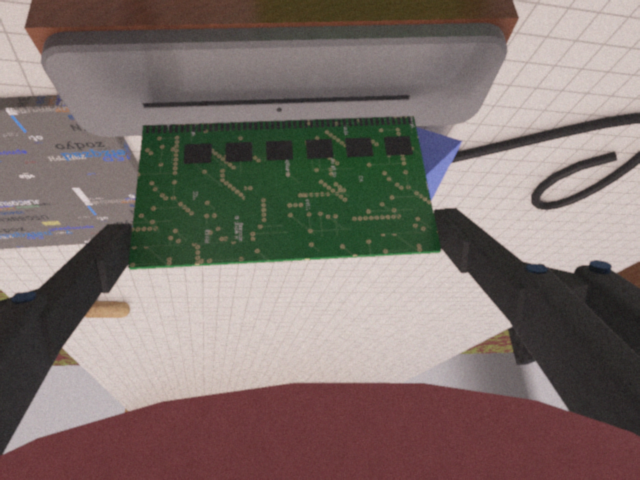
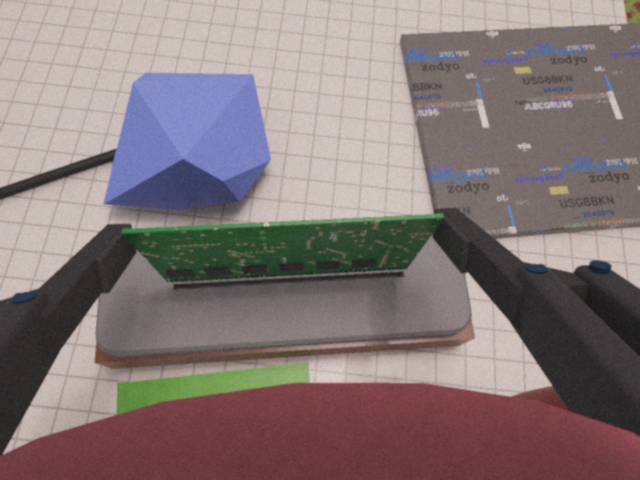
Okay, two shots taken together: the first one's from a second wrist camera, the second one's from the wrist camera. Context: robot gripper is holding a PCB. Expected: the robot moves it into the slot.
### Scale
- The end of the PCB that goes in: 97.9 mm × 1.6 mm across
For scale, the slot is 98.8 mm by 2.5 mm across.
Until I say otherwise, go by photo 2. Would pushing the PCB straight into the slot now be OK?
Yes. It's lined up and straight, so guide it straight in.
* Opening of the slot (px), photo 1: (278, 101)
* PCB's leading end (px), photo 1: (281, 121)
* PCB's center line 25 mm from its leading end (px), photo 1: (284, 179)
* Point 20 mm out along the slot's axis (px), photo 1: (280, 145)
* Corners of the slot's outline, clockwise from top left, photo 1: (146, 103), (405, 95), (404, 100), (148, 108)
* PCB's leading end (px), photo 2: (289, 274)
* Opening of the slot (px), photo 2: (290, 280)
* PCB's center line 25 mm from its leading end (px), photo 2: (288, 254)
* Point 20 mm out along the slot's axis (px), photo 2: (289, 266)
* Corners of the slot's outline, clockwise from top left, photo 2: (177, 283), (399, 271), (400, 277), (177, 289)
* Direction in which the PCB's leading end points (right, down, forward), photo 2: [-0.04, 0.35, 0.94]
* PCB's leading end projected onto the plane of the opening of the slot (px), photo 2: (289, 280)
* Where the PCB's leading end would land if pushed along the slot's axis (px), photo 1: (280, 101)
